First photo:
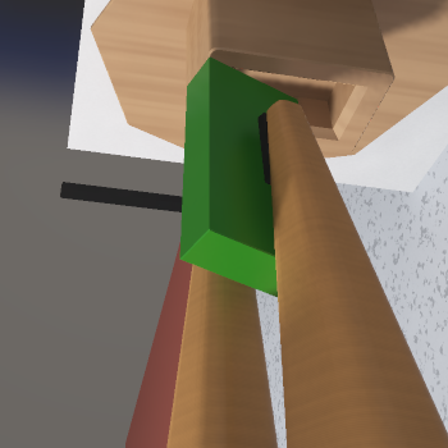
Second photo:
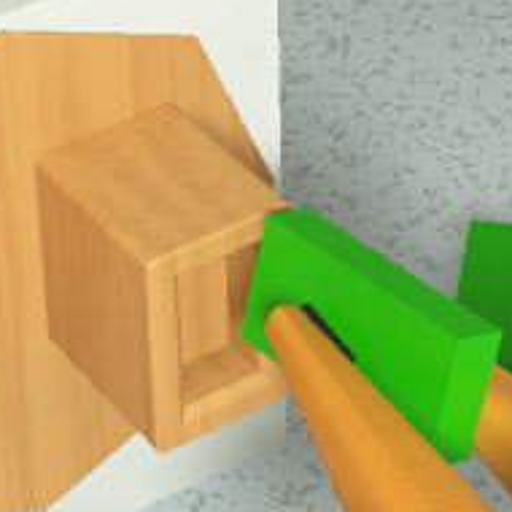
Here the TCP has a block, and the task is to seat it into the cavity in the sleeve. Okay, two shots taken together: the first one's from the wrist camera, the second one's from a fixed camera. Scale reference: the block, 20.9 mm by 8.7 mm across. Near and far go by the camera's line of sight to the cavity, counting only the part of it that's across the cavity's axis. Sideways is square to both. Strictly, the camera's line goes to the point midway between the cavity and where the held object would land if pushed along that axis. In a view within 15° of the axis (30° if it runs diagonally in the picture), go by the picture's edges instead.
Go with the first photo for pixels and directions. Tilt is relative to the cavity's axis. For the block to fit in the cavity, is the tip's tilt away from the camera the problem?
Yes
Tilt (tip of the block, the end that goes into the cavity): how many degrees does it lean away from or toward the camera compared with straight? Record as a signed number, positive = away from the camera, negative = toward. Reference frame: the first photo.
6°
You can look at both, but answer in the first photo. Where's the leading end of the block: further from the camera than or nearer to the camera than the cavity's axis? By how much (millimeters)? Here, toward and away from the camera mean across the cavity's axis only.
Nearer, 10 mm
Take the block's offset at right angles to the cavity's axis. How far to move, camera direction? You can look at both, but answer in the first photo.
10 mm away from the camera.
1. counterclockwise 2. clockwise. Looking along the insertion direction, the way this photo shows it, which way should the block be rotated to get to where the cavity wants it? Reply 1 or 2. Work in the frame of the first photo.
1
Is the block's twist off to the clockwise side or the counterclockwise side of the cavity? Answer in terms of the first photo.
clockwise
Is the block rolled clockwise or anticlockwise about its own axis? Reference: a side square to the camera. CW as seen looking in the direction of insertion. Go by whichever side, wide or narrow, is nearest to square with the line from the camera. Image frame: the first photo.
Clockwise
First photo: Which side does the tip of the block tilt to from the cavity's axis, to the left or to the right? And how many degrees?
Right, 1°
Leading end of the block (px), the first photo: [242, 92]
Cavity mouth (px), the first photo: [286, 105]
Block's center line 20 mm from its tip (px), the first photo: [246, 163]
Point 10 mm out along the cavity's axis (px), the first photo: [291, 141]
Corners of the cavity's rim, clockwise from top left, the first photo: [234, 73], [357, 91], [334, 134], [218, 119]
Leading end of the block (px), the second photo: [273, 272]
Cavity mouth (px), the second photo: [225, 331]
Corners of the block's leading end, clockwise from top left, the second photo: [266, 214], [307, 207], [280, 328], [238, 336]
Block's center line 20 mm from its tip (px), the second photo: [360, 330]
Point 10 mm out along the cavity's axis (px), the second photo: [261, 365]
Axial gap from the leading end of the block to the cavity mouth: 4 mm
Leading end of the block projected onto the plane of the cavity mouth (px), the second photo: [257, 258]
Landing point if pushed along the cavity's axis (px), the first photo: [241, 77]
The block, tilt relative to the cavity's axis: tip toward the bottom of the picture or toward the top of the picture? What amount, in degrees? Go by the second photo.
Down, 6°
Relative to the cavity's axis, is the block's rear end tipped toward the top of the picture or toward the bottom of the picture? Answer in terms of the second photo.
Up
